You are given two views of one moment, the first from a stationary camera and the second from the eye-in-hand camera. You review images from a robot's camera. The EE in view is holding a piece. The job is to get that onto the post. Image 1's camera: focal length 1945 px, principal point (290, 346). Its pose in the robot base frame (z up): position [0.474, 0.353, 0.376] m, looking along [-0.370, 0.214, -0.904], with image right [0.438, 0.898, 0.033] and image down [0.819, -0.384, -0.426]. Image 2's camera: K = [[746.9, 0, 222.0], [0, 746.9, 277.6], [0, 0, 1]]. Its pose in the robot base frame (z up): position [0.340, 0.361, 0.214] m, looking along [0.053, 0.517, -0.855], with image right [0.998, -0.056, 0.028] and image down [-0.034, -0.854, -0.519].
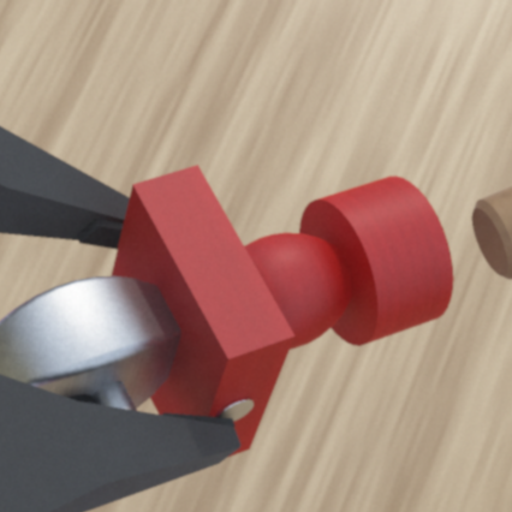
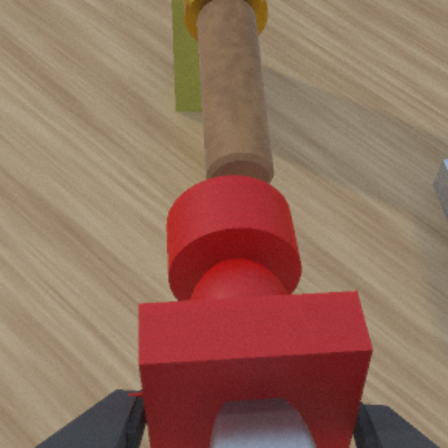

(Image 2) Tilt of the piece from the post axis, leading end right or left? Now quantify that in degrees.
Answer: 2° left

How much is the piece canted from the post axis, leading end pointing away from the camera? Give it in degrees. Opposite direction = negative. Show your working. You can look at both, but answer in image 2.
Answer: If it were straight, the piece would be seen about 55° from end-on
It's seen about 43° from end-on
Its tail end leans 55 - 43 = 12° closer to the camera, so its leading end points farther from the camera
So: 12

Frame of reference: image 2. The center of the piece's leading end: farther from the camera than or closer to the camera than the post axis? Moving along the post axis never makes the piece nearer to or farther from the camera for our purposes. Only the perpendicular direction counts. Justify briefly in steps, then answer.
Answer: Image 2: leading end at (228, 223), post at (240, 179)
Image 1: leading end at (412, 247), post at (489, 242)
Let g be the gap along the axis, d the offset away from image 2's camera, and s the offset to the right in image 2
s ≈ -3.1 mm
In image 2 it looks 8.4 mm out along the axis: 0.78 g + 0.62 d + 0.01 s = 8.4
In image 1 it looks -4.1 mm across the axis (down is positive): 0.47 d + 0.88 s = -4.1
Solving: g = 13.1 mm, d = -2.9 mm
So: closer
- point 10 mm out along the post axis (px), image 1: (437, 264)
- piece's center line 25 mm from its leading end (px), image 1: (281, 291)
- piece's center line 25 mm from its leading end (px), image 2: (240, 320)
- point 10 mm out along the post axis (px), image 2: (243, 217)
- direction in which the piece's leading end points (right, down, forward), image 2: [-0.08, -0.73, 0.68]
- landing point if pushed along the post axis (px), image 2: (225, 171)
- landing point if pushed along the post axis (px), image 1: (482, 218)
